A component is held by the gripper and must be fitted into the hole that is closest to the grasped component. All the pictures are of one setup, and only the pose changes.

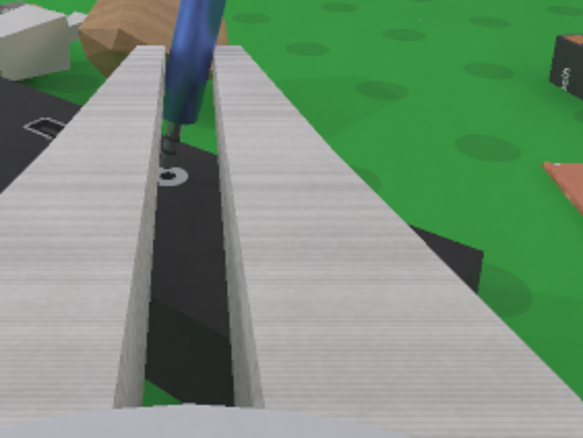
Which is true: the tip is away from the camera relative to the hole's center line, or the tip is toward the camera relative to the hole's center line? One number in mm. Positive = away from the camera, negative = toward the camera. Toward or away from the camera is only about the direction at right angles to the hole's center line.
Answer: -1
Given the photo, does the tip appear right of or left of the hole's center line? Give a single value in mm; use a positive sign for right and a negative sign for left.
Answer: 0

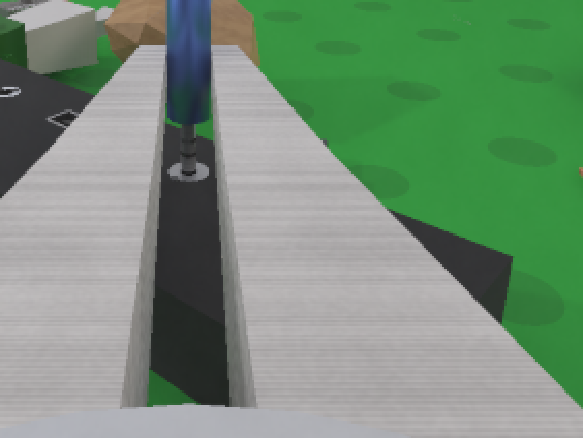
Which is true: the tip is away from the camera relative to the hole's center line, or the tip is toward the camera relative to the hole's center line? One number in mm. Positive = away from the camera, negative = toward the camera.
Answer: 0
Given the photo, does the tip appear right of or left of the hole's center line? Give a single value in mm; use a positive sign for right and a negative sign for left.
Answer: 0

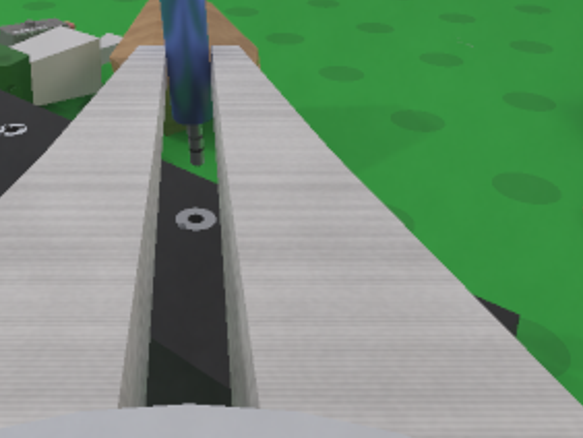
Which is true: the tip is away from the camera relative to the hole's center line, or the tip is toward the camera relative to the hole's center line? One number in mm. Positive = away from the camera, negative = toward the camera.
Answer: 7
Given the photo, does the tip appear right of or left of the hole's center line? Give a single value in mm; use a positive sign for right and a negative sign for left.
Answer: 0

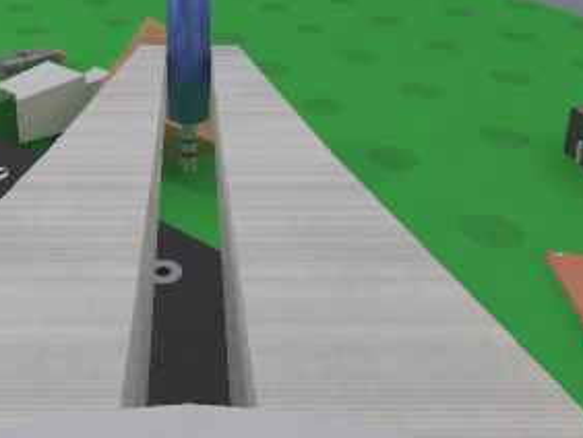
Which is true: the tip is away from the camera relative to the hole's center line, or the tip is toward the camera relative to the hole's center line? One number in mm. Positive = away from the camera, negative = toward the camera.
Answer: 0
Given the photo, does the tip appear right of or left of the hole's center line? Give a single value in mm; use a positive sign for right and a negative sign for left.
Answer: 6
